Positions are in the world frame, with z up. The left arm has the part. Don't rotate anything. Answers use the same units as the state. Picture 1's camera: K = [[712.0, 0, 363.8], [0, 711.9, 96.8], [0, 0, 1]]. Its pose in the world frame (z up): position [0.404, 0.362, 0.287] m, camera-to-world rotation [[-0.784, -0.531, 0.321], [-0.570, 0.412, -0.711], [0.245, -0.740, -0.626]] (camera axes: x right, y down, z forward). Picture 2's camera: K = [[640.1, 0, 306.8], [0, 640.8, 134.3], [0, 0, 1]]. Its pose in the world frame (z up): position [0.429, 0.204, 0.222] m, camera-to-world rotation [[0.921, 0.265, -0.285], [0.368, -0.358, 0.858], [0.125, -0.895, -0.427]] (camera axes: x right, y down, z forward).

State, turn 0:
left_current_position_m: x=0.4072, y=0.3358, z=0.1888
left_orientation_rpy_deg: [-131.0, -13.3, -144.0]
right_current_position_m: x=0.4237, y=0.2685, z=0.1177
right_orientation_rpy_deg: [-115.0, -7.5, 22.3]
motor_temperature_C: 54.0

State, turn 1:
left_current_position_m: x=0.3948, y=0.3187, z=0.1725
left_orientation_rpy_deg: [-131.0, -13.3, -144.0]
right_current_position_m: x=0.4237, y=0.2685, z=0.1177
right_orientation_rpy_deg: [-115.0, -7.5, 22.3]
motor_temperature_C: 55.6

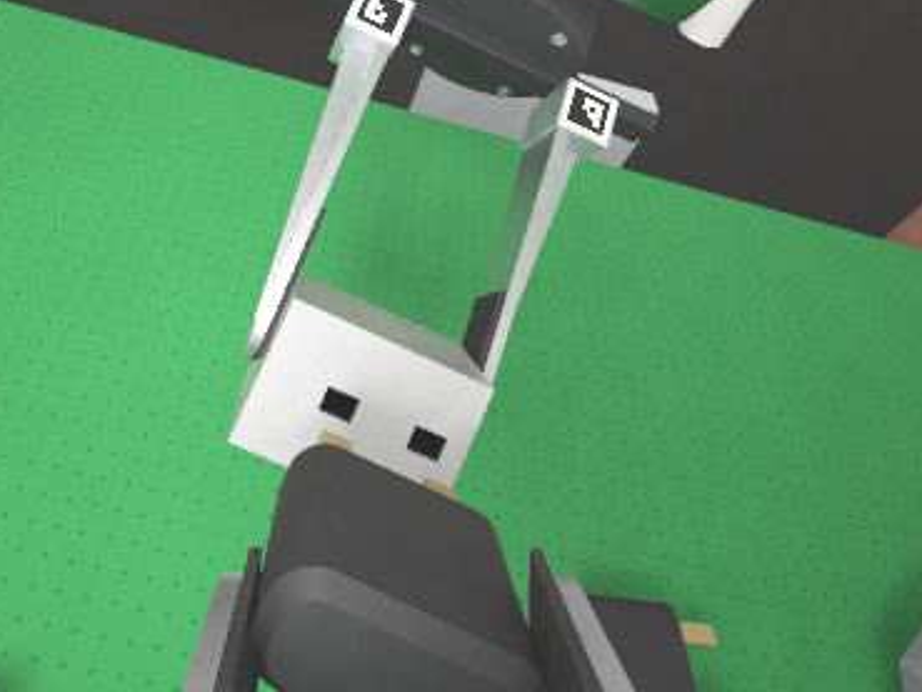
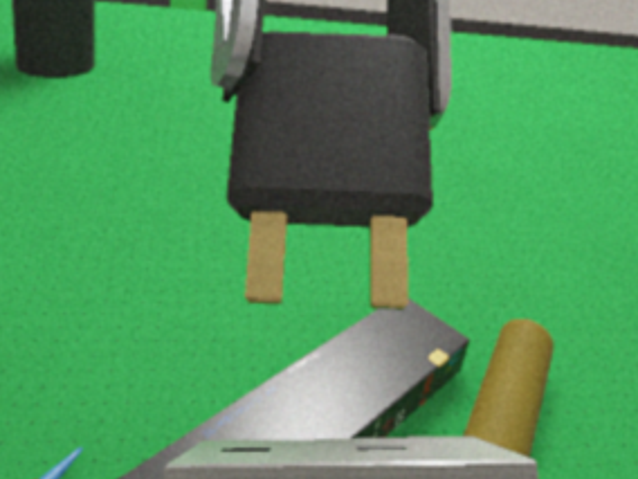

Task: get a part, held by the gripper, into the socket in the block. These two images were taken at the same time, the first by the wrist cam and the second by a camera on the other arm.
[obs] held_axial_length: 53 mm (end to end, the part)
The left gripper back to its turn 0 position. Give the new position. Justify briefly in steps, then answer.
Now at x=0.3948, y=0.3187, z=0.1725
Move by x=0.0124, y=0.0171, z=0.0163
x: 0.3948 + 0.0124 = 0.4072
y: 0.3187 + 0.0171 = 0.3358
z: 0.1725 + 0.0163 = 0.1888
Answer: x=0.4072, y=0.3358, z=0.1888
